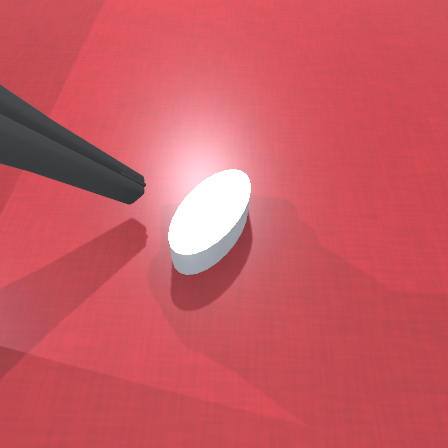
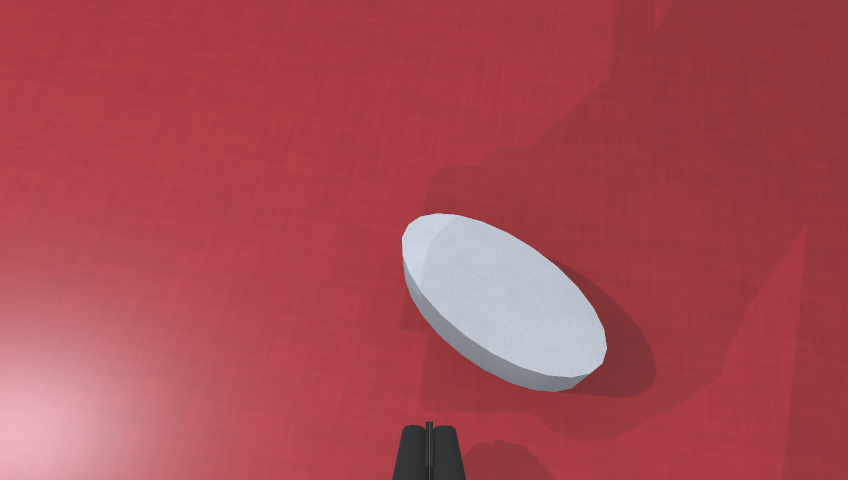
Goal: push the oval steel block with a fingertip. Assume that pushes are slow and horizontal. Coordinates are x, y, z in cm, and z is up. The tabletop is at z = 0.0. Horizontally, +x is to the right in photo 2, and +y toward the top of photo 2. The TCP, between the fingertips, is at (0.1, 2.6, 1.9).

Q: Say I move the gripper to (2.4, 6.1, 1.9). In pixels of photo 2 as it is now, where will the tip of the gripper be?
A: (502, 324)

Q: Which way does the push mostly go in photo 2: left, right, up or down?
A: up

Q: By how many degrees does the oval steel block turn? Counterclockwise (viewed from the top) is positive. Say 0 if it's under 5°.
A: 18
